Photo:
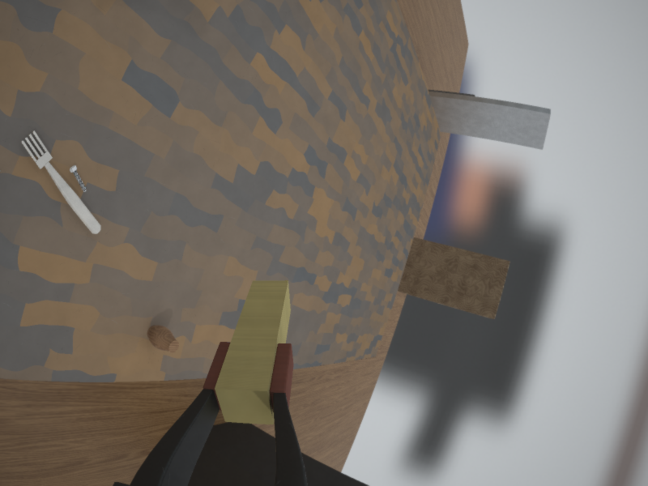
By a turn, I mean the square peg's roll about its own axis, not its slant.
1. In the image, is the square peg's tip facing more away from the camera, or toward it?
away
